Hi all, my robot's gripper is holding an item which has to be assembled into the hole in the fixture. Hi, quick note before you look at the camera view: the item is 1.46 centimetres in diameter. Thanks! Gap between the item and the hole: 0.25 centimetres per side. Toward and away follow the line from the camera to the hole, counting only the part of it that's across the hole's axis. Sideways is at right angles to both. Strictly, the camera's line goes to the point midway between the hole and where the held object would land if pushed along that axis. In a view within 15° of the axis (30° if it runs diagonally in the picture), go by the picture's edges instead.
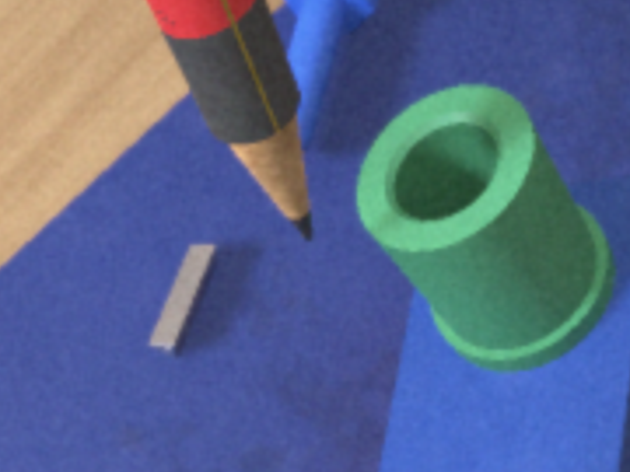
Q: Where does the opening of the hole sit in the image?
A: (441, 166)
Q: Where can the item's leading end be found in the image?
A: (309, 237)
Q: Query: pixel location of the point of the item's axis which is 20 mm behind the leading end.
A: (272, 151)
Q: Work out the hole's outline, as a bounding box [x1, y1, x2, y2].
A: [391, 118, 495, 216]
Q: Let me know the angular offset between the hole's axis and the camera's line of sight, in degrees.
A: 44
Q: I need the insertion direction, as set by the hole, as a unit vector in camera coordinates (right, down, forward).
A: [0.48, 0.33, 0.81]
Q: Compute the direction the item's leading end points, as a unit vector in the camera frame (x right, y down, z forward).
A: [0.27, 0.45, 0.85]
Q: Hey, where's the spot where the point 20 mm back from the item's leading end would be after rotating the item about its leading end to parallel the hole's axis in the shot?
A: (245, 168)
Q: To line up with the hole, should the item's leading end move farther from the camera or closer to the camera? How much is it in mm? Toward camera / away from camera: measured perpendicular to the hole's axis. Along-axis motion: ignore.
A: 2.9 mm farther
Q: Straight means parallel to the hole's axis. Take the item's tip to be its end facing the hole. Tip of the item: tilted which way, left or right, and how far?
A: 14° to the left
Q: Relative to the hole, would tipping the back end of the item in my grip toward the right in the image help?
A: No
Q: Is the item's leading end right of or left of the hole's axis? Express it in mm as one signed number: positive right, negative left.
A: -24.8
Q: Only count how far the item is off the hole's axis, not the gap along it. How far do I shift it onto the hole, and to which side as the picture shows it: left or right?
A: 24.8 mm to the right
